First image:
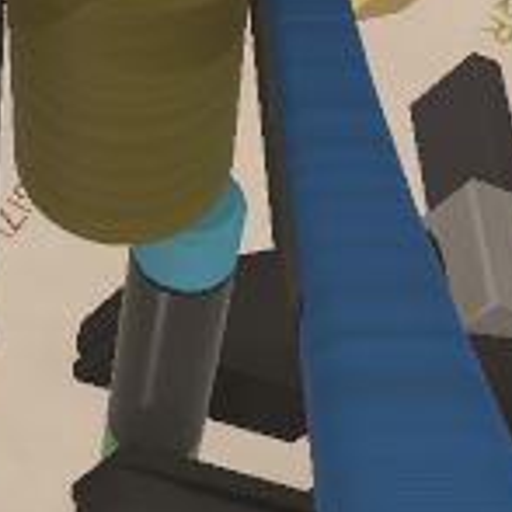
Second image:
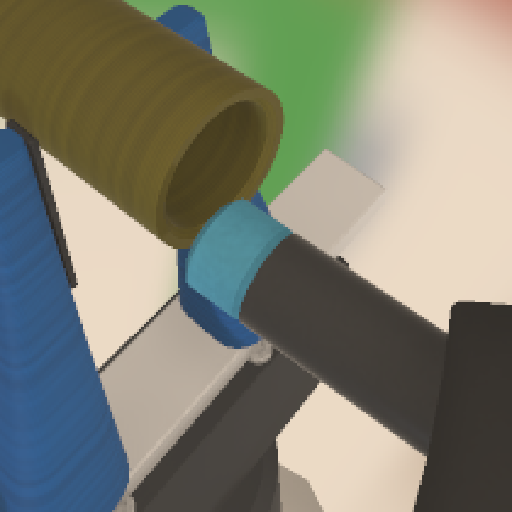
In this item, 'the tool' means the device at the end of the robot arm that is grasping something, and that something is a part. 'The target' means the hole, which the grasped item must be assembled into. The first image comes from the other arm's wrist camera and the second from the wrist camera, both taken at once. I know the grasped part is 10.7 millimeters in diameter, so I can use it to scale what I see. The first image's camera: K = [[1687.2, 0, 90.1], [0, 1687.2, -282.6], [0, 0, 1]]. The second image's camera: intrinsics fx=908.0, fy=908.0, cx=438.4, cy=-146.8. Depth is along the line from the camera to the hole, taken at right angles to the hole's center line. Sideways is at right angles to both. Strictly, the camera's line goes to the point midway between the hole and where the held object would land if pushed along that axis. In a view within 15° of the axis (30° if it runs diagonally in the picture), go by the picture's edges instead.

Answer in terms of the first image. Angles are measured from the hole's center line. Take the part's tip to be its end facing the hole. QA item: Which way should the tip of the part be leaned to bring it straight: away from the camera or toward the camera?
The tip should be leaned 7° toward the camera.

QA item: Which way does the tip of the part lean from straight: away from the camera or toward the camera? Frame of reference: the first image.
The tip leans 7° away from the camera.

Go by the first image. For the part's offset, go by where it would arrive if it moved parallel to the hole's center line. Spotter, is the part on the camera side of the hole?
Yes

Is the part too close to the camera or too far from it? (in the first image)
Too close

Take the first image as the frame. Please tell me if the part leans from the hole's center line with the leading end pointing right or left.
right

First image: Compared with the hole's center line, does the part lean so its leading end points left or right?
right

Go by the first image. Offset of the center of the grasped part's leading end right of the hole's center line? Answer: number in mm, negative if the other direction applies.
7

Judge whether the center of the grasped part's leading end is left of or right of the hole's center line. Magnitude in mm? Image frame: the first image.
7 mm right
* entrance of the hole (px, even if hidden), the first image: [123, 148]
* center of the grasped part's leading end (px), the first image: [193, 194]
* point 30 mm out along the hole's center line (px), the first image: [120, 312]
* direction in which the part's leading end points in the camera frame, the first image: [0.08, -0.82, -0.57]
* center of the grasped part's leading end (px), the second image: [212, 237]
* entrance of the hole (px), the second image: [224, 167]
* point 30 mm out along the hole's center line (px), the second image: [423, 303]
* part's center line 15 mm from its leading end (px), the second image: [316, 310]
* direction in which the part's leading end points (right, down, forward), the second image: [-0.85, -0.38, 0.35]
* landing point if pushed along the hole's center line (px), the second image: [184, 217]
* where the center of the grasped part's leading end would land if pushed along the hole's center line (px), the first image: [195, 166]

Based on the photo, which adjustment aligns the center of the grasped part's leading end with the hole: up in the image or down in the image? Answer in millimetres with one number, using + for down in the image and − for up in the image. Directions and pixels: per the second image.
-7
